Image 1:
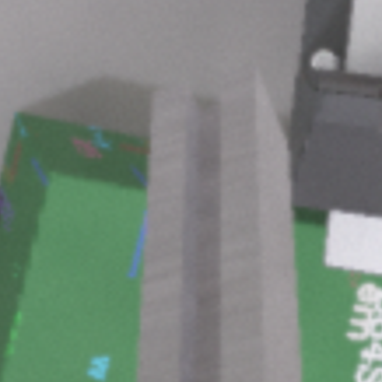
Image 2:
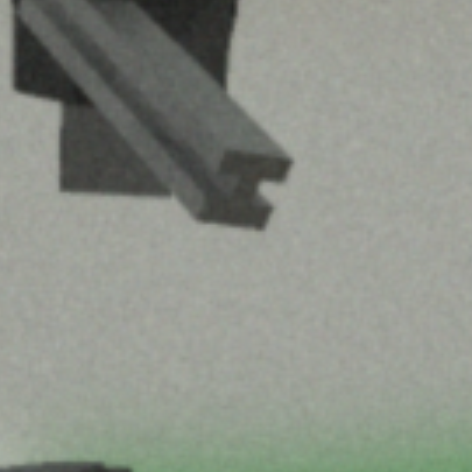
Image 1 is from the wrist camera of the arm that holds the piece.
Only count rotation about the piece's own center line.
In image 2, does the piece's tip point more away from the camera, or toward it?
toward
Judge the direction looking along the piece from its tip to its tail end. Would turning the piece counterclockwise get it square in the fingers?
yes
